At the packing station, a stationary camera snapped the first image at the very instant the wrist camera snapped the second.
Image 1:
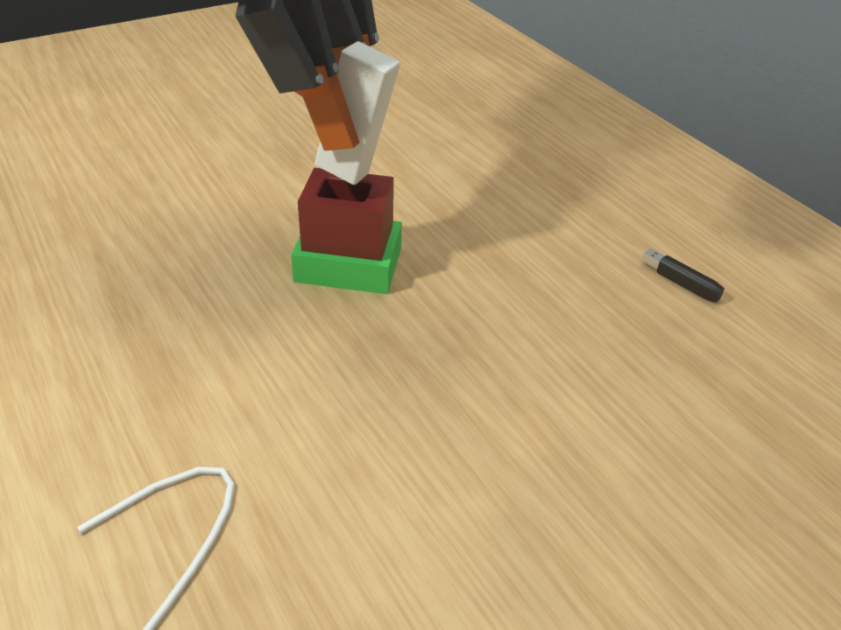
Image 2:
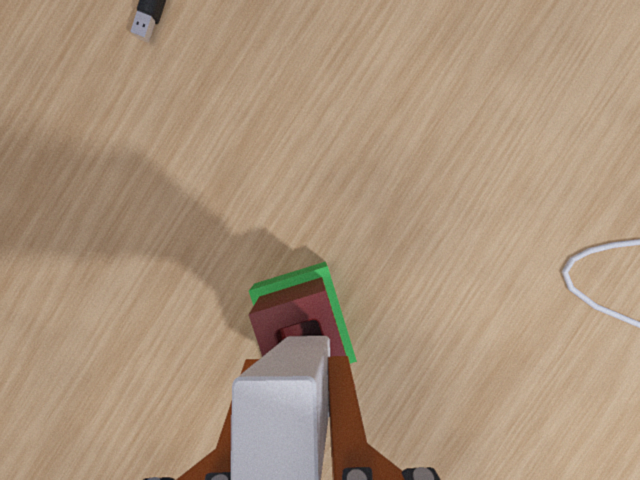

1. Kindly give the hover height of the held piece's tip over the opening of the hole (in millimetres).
13.7

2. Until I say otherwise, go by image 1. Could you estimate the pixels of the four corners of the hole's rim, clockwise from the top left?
(325, 177), (372, 182), (364, 201), (316, 196)

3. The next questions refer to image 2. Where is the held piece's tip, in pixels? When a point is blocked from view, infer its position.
(307, 368)

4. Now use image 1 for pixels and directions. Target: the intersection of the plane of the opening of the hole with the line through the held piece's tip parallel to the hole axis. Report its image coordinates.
(342, 189)

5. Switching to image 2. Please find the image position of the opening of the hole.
(304, 353)

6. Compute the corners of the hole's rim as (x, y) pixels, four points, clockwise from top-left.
(274, 331), (317, 318), (334, 374), (292, 387)

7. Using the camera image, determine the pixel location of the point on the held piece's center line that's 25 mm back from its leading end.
(299, 385)

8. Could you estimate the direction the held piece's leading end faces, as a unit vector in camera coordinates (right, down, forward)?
[0.07, 0.15, 0.99]

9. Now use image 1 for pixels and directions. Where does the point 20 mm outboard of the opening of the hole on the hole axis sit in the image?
(343, 158)

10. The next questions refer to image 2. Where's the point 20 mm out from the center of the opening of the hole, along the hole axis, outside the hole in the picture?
(304, 374)

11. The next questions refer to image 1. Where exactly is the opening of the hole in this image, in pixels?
(344, 189)

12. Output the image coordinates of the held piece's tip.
(341, 169)

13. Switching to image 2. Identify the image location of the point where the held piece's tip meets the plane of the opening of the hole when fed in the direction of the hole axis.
(307, 354)

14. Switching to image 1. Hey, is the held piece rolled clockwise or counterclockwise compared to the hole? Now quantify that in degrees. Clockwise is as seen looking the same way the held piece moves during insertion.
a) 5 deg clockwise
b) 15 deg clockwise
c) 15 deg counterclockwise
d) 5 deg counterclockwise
b

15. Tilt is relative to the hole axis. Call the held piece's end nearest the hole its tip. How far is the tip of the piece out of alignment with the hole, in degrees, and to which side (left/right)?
14 degrees, left

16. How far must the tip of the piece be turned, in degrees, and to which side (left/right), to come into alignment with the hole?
14 degrees, right

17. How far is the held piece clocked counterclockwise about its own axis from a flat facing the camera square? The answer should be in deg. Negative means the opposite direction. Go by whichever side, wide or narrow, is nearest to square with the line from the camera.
-20

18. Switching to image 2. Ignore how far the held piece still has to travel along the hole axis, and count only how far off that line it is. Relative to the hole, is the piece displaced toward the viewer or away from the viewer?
Away from the viewer

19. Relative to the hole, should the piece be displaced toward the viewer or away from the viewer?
Toward the viewer
